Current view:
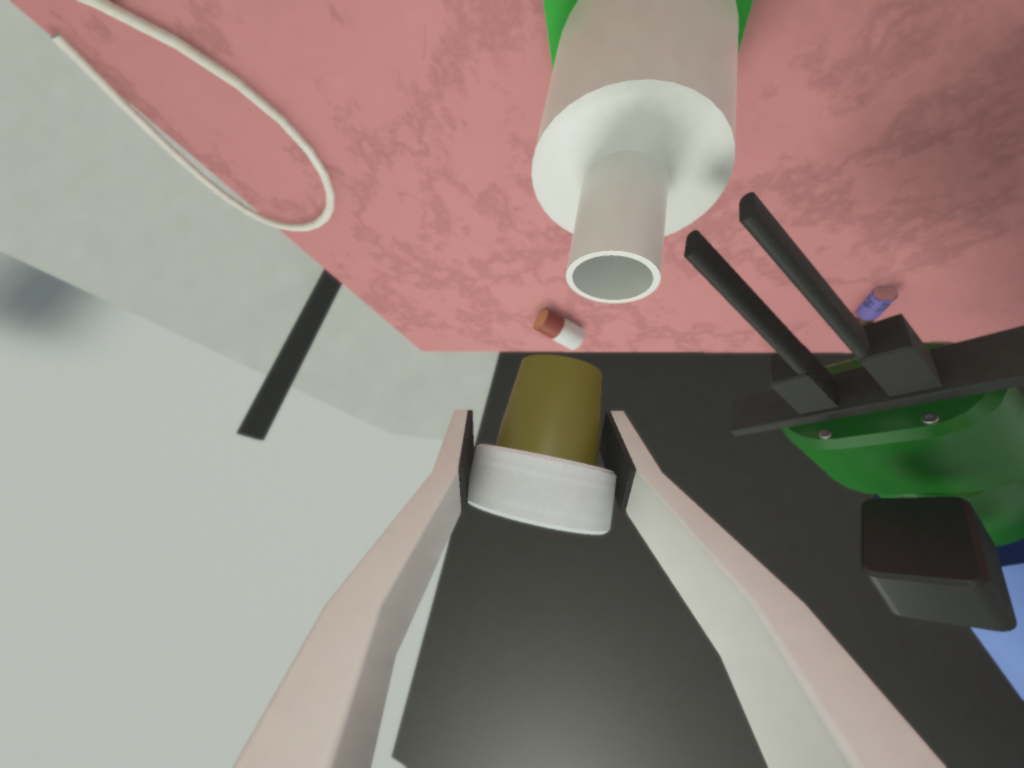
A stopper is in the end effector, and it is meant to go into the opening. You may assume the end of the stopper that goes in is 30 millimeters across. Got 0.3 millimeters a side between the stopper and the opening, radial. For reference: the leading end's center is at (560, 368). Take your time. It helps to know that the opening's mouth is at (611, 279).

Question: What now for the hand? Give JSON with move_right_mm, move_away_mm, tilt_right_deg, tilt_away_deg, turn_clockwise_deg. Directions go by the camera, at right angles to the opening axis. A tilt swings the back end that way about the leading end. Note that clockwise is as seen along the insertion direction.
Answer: {"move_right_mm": 12.7, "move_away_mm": 16.5, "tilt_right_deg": 1, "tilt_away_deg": -2, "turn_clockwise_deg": 0}
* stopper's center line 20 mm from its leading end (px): (549, 430)
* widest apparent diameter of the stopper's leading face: 80 px
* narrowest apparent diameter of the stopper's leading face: 23 px
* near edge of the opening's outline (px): (616, 255)
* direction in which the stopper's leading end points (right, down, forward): [0.20, -0.95, 0.23]
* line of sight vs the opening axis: 57 deg
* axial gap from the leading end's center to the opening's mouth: 44 mm
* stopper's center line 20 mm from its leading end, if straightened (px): (550, 430)
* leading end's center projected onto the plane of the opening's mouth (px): (580, 250)
